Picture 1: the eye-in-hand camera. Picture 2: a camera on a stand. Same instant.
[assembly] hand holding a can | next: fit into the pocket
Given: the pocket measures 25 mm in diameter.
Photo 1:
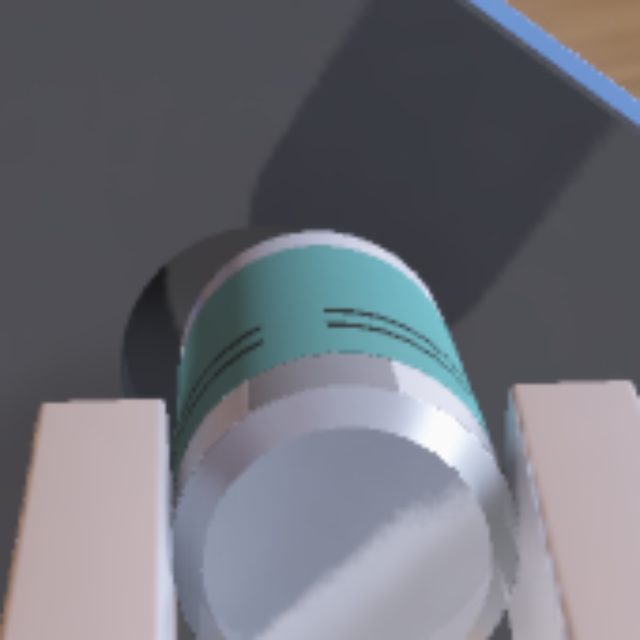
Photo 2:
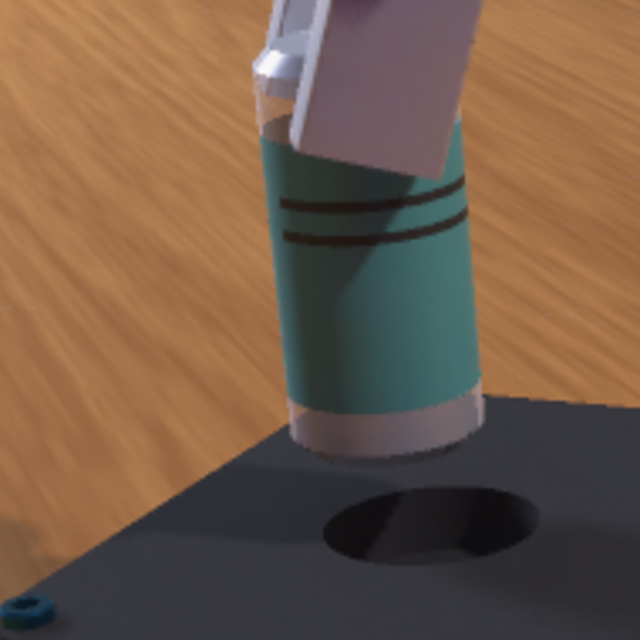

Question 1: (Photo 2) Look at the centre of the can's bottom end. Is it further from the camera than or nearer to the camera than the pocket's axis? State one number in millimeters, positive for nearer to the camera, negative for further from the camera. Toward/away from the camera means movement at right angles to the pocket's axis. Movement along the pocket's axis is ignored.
-3.6
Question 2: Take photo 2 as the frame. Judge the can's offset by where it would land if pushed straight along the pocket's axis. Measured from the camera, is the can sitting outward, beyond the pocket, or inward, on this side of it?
Outward
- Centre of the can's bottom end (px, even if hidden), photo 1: [313, 356]
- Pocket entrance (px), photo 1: [263, 366]
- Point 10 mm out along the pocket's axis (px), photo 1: [266, 401]
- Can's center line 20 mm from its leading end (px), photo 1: [326, 433]
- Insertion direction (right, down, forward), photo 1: [-0.05, -0.35, 0.94]
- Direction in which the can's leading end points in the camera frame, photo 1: [-0.04, -0.35, 0.94]
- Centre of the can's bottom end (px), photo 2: [389, 440]
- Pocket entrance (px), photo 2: [432, 524]
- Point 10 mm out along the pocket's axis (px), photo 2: [424, 442]
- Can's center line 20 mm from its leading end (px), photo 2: [373, 270]
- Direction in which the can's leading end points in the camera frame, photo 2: [0.06, 0.92, 0.38]
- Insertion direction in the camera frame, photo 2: [0.06, 0.92, 0.38]
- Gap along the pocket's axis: 9.4 mm
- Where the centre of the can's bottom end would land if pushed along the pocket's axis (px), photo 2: [396, 516]
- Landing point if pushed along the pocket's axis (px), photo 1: [308, 326]
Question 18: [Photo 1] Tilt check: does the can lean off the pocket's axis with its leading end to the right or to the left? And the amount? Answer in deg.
0 degrees
